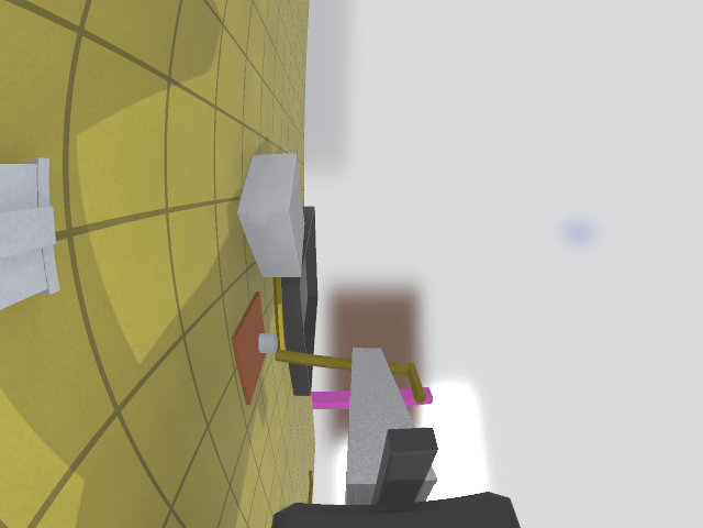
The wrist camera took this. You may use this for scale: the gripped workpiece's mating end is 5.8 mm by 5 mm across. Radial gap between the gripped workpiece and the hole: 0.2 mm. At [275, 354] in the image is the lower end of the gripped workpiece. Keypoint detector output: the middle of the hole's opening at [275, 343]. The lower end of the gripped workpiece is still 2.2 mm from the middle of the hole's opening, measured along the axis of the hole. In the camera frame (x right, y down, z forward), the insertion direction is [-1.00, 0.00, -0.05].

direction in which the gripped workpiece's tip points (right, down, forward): [-0.99, -0.13, -0.04]
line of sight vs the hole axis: 79 degrees
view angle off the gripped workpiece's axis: 81 degrees
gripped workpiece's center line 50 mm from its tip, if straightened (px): [379, 354]
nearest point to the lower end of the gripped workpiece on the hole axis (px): [279, 343]
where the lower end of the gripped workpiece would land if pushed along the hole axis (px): [271, 354]
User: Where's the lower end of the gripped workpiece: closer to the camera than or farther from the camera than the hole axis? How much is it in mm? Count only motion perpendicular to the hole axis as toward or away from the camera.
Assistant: Unclear from this view: probably between 12.0 mm closer and 1.0 mm farther. I'd look again from closer, or from another side.
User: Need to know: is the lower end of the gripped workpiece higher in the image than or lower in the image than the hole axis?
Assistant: lower
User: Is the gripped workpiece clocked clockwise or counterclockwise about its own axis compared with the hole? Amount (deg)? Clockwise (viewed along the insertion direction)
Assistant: Can't tell exactly from this view: somewhere between 33 degrees clockwise and 11 degrees counterclockwise. I'd look again from closer, or from another side.
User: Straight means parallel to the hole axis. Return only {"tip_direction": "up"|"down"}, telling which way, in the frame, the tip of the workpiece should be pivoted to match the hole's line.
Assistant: {"tip_direction": "down"}
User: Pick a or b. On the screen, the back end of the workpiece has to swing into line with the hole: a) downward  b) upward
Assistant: b
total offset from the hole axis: 11.5 mm
